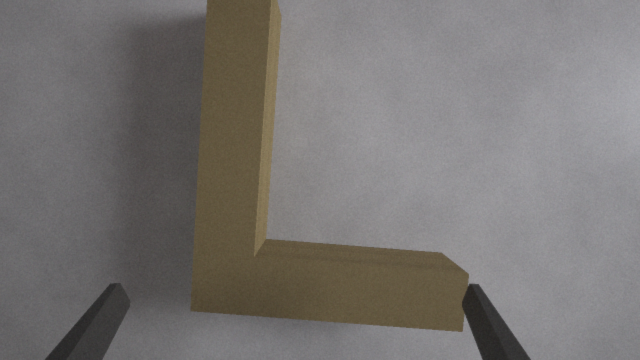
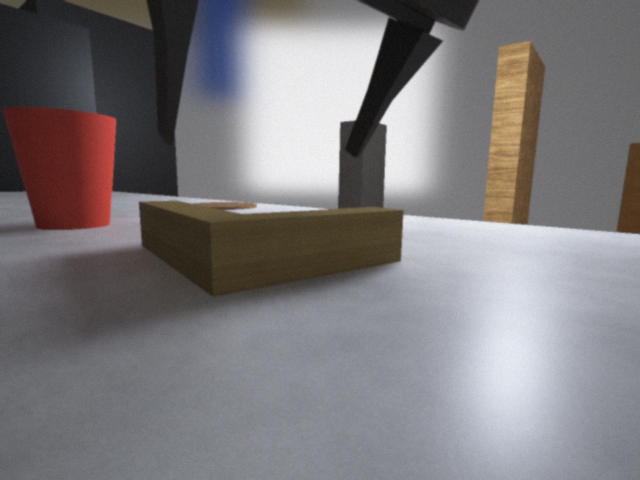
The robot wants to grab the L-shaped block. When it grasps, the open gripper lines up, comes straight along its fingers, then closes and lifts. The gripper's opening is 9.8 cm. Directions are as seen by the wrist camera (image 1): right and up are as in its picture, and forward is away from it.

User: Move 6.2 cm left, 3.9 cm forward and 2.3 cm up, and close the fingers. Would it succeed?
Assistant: Yes.

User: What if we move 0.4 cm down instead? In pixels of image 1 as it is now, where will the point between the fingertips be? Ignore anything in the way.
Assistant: [295, 305]

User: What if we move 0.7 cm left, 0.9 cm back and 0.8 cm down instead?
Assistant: [266, 335]

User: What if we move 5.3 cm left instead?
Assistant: [112, 293]

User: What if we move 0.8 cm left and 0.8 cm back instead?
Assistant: [263, 304]

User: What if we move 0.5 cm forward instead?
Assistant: [298, 287]
